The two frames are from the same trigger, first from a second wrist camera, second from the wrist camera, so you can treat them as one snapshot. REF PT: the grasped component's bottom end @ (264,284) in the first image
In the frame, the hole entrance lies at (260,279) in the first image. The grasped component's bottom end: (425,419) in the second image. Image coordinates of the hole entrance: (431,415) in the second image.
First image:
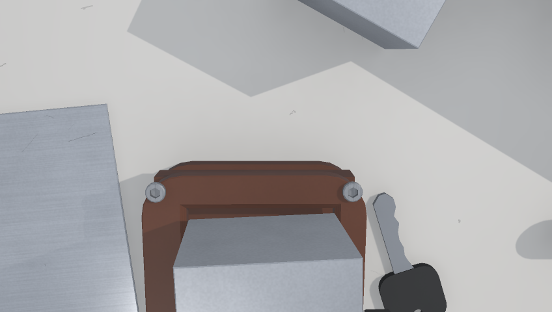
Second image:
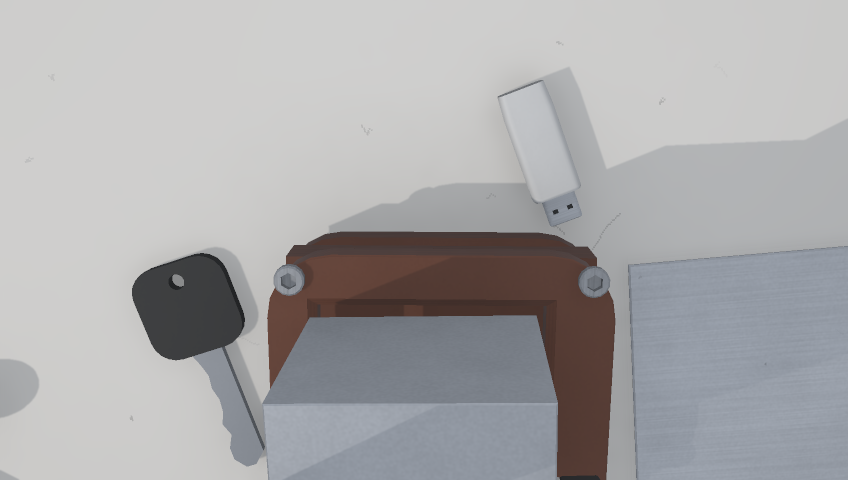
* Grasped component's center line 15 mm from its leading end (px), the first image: (266,303)
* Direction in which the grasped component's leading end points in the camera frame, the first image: [-0.06, -0.17, 0.98]
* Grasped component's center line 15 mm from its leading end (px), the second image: (421,452)
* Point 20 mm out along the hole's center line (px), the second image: (430,455)
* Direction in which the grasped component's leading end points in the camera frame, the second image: [0.05, -0.25, 0.97]
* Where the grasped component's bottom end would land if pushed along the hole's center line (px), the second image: (425,413)
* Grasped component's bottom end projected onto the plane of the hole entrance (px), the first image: (264,280)
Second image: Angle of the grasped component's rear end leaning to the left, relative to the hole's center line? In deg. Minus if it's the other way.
2.2
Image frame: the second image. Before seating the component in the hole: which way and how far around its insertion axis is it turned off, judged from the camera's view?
counterclockwise 1.7°
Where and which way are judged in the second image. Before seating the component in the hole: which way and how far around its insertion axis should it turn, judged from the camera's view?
clockwise 1.7°
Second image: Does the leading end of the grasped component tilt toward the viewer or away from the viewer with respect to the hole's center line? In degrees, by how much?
1.5° toward
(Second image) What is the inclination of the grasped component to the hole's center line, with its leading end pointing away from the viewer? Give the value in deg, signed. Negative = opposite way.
-1.5
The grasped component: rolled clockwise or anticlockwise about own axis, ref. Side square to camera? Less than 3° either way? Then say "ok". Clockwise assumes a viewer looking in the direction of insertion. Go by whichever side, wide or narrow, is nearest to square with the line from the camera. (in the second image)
Anticlockwise
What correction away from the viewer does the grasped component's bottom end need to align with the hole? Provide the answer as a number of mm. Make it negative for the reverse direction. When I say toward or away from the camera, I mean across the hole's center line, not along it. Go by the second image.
0.4
